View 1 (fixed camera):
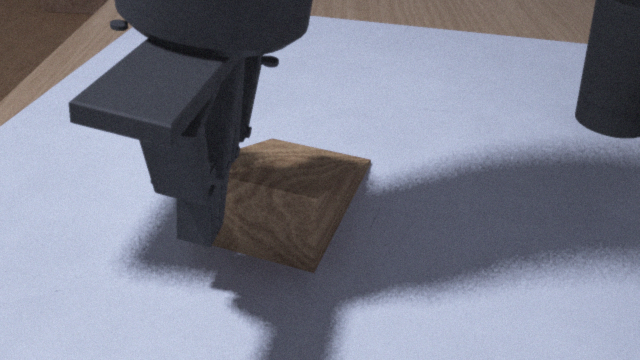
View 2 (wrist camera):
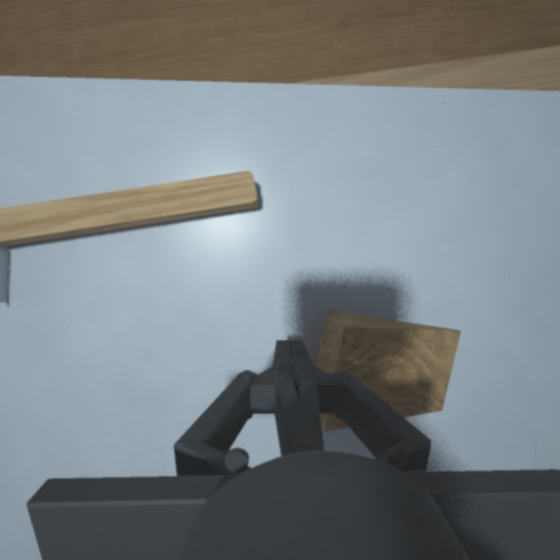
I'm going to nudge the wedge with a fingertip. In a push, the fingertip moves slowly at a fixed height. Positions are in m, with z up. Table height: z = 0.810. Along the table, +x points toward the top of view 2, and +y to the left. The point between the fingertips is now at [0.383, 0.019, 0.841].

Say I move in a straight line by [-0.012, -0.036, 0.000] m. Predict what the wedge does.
It slides along with almost no turn.

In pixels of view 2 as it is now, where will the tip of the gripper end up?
[351, 370]

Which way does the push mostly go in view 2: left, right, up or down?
right

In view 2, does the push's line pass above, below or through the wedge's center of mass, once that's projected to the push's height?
Through it
